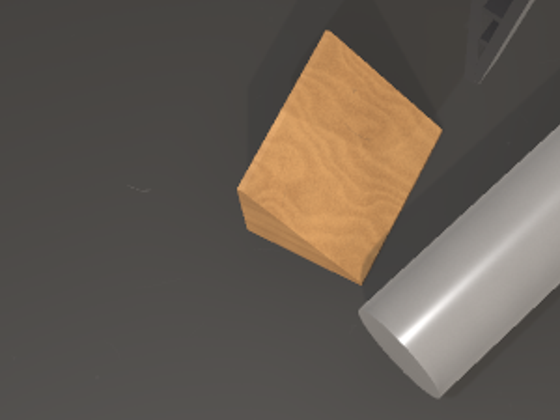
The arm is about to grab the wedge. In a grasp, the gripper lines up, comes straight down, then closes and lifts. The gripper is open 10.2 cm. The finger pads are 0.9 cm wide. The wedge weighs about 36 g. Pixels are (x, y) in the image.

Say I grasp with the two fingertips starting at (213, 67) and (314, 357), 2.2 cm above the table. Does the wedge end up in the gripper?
No
